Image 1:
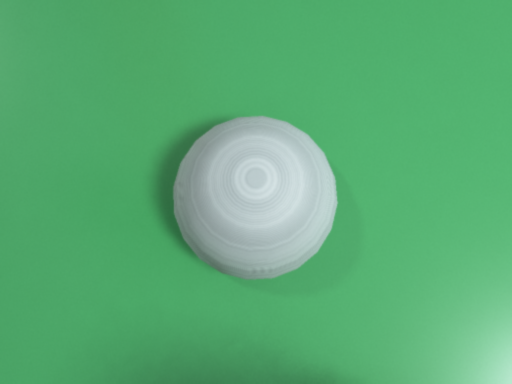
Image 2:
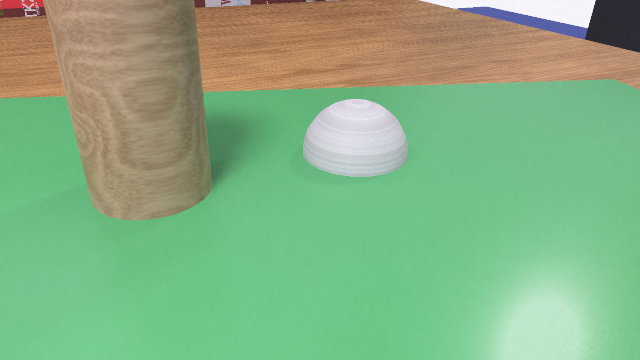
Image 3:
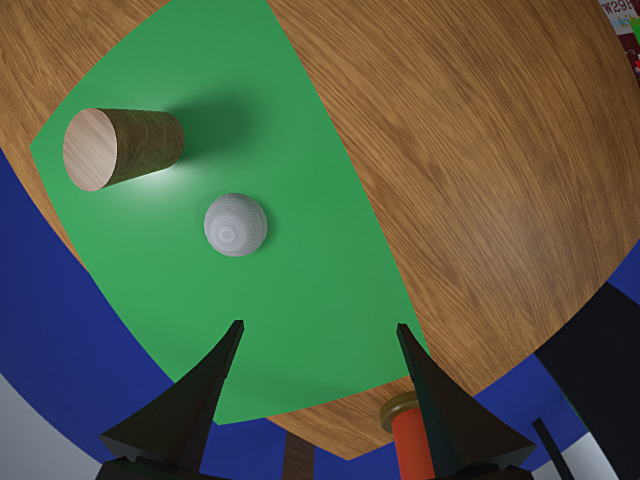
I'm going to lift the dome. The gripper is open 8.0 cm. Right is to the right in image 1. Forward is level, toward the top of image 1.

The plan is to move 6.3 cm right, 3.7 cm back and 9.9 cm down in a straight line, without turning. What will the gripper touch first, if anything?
Nothing
